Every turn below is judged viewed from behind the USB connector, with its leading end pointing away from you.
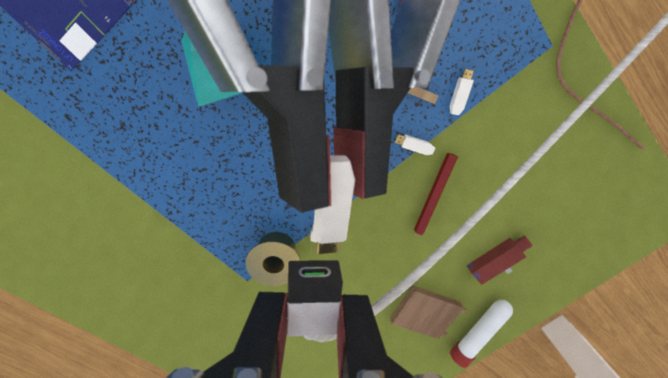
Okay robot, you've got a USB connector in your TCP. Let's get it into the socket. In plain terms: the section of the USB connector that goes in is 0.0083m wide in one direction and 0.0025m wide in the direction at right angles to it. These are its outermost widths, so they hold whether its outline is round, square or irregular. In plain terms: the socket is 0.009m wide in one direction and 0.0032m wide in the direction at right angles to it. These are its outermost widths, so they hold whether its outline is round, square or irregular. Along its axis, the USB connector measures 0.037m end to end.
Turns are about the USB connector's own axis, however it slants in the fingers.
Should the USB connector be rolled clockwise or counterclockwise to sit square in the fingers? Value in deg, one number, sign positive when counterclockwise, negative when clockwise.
14
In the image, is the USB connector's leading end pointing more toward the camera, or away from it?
away
